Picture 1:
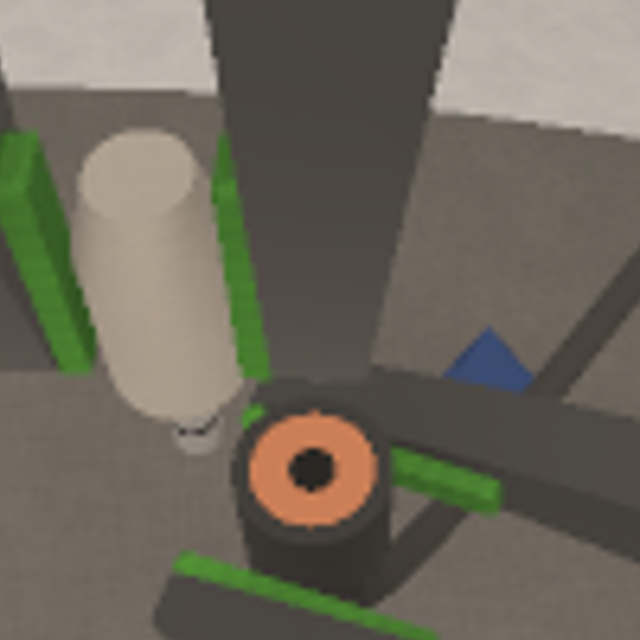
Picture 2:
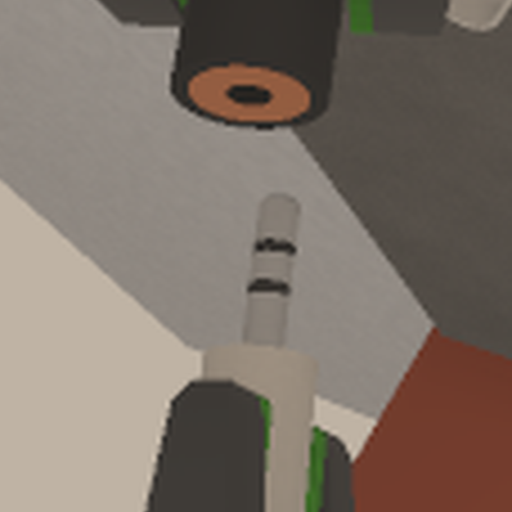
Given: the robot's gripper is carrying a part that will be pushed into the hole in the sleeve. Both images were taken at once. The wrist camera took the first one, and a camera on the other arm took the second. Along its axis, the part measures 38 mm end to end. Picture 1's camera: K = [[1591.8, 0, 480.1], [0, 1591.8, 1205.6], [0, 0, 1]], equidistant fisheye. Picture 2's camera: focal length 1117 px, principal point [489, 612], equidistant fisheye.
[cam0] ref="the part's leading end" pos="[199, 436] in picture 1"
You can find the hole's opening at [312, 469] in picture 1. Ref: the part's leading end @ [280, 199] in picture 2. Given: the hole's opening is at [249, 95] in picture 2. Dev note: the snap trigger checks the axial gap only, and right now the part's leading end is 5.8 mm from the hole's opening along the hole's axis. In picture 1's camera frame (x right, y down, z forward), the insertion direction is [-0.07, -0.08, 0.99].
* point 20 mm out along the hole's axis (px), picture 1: [304, 360]
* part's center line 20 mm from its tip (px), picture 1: [171, 317]
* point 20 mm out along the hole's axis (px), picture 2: [215, 334]
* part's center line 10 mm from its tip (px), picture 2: [266, 312]
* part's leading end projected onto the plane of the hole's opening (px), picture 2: [289, 138]
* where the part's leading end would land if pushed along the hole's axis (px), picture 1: [206, 465]

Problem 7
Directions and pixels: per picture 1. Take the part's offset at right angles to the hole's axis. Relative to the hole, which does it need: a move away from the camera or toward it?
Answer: toward

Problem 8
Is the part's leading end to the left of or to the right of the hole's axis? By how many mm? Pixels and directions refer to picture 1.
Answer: 8.1 mm left

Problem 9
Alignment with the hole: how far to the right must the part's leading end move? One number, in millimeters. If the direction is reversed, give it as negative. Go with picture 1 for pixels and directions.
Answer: 8.1
